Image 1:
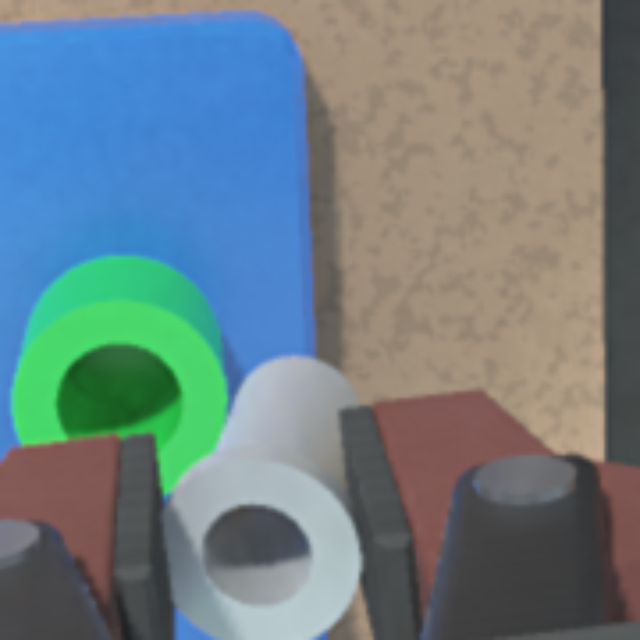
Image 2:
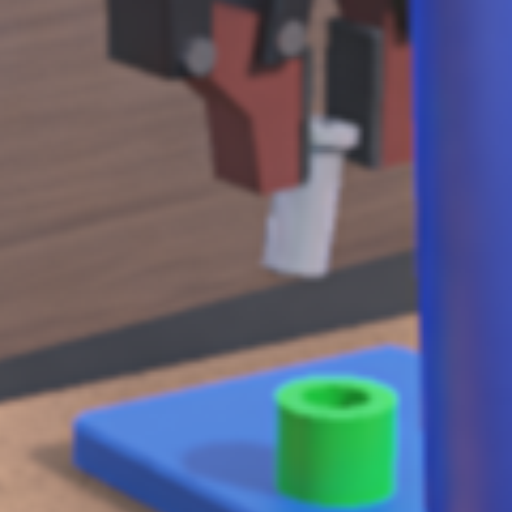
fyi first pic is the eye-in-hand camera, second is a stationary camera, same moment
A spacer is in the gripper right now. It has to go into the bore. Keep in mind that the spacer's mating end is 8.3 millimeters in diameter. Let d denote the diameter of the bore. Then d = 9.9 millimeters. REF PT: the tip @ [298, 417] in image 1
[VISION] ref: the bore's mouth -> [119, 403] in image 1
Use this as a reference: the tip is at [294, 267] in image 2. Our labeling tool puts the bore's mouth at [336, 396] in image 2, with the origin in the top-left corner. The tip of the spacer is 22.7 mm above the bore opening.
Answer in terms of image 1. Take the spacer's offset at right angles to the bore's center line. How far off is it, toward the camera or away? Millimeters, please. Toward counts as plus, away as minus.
+6.5 mm
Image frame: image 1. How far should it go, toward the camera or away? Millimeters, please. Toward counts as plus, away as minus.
-6.5 mm
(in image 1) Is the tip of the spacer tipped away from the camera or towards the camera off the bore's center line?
towards
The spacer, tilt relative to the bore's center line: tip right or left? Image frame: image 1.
right
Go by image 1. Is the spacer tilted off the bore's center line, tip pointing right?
yes
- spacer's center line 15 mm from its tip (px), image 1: [268, 517]
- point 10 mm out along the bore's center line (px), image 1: [116, 451]
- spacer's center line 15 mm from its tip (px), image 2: [310, 157]
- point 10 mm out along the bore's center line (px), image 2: [337, 327]
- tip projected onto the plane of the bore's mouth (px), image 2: [291, 427]
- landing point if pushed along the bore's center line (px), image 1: [277, 313]
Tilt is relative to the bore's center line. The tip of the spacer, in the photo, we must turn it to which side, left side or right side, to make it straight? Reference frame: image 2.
right
